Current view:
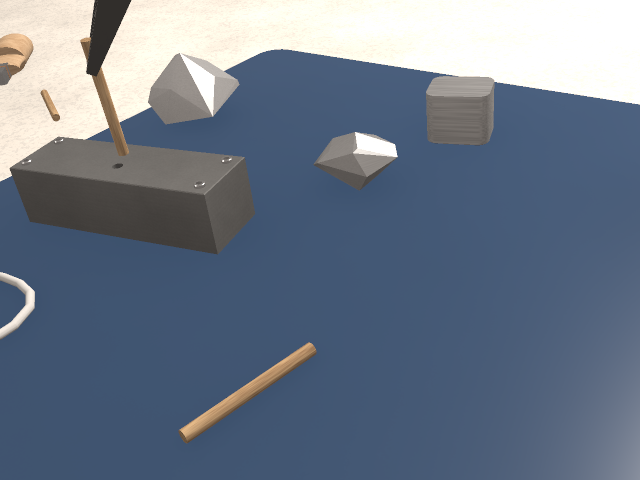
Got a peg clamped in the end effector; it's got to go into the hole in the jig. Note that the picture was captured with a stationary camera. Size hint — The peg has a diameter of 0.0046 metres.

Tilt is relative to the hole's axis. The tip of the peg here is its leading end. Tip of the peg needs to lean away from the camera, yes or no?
No
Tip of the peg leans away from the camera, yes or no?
Yes
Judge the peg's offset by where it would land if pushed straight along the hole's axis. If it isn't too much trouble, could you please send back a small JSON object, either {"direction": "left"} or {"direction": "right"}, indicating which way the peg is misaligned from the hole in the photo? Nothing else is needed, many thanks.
{"direction": "right"}
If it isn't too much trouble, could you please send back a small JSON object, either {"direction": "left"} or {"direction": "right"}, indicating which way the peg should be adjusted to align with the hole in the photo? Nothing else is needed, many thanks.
{"direction": "left"}
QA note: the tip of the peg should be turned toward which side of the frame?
Left
